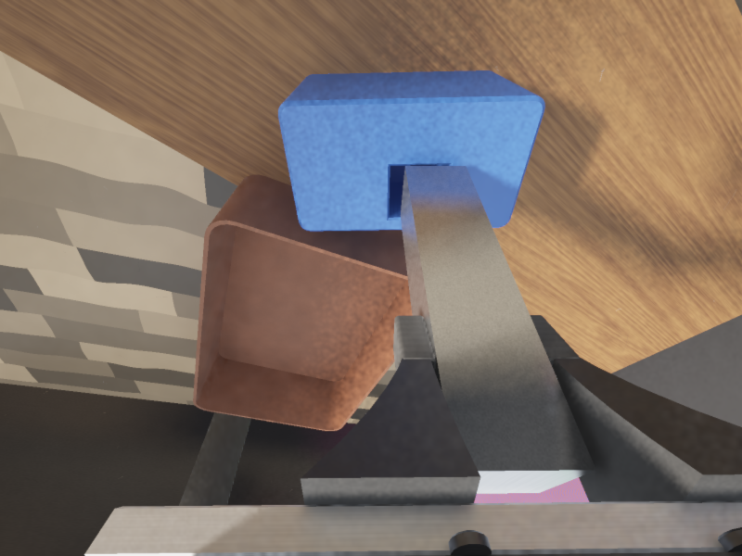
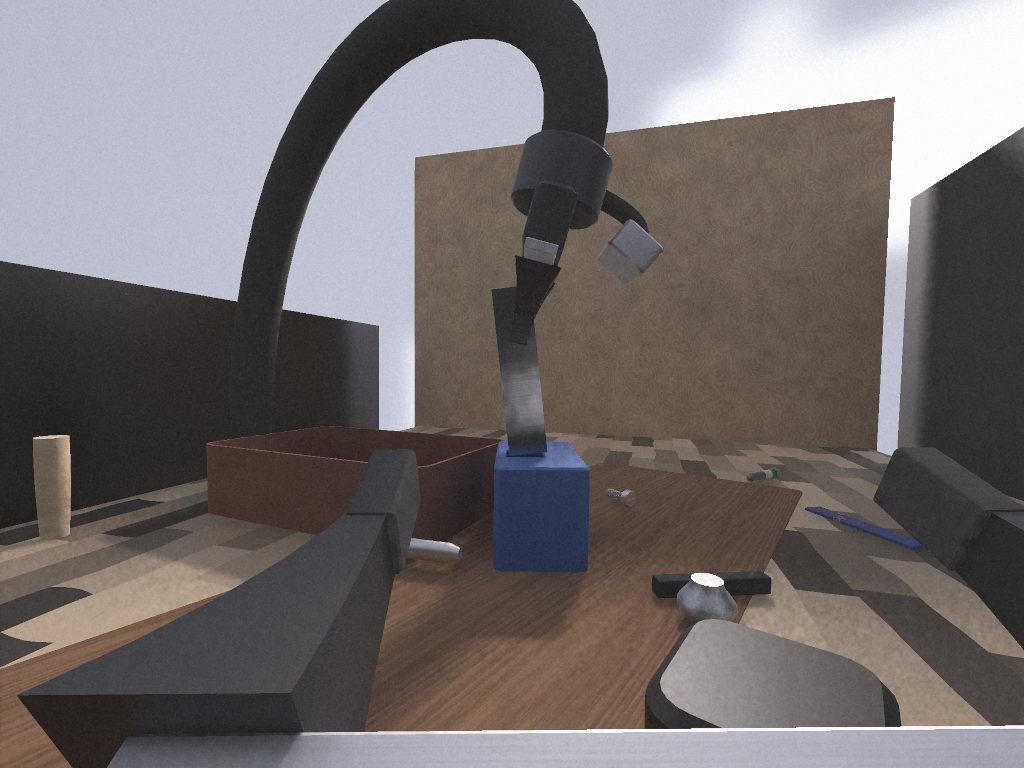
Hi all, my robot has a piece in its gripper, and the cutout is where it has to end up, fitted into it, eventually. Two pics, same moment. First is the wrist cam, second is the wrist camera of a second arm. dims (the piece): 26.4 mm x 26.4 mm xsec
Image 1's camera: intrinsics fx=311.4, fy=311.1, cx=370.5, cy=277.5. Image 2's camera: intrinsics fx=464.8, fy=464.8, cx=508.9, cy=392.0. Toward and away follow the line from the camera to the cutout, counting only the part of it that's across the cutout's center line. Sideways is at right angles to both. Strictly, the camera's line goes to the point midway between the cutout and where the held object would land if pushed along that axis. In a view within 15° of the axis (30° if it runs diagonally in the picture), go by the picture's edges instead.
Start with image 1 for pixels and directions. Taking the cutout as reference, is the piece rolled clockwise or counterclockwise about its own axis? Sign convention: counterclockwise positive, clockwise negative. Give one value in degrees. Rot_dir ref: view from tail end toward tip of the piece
-1.4

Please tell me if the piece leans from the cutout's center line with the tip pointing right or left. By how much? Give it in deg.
right, 2.1°

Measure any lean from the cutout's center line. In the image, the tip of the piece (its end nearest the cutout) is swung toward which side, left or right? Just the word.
right

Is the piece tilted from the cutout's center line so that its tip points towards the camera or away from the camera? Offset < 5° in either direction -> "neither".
towards

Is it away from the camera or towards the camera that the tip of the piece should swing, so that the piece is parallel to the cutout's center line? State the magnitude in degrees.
away, 6.4°
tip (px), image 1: (430, 192)
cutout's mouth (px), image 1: (417, 193)
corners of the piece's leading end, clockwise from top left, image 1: (405, 165), (465, 165), (453, 215), (400, 215)
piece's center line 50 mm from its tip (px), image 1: (450, 270)
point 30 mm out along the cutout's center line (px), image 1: (426, 227)
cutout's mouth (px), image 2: (525, 453)
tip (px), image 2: (528, 450)
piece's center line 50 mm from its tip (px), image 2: (520, 381)
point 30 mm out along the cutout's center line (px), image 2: (525, 412)
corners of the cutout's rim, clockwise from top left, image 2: (506, 450), (542, 450), (544, 457), (506, 456)
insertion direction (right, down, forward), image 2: [-0.01, 1.00, 0.05]
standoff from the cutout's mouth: 3 mm
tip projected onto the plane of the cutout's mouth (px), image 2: (528, 454)
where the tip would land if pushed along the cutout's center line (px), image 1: (429, 189)
